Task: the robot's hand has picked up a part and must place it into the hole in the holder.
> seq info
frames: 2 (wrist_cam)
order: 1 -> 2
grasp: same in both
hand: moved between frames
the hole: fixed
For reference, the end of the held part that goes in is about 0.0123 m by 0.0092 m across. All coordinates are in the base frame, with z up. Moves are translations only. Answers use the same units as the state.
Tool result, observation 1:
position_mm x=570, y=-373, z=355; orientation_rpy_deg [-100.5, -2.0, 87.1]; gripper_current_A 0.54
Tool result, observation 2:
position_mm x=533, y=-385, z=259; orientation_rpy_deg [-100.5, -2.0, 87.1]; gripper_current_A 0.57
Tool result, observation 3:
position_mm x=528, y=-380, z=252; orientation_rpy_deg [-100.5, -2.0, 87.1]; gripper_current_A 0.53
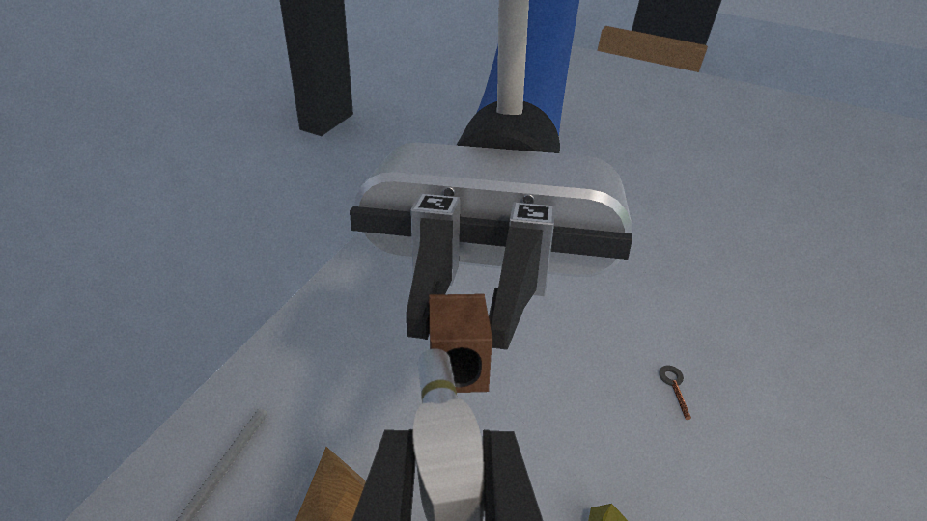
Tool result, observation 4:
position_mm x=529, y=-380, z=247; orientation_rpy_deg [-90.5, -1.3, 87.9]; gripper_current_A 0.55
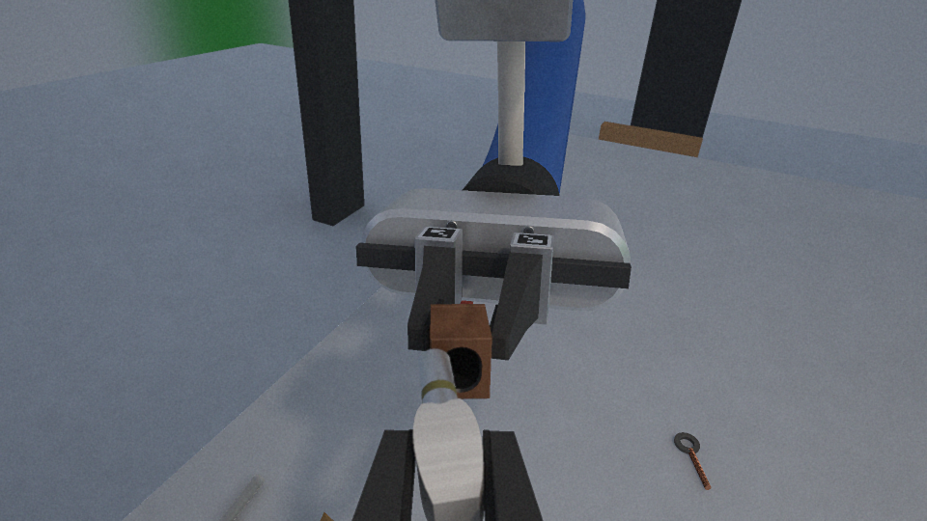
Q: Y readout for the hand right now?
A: -380
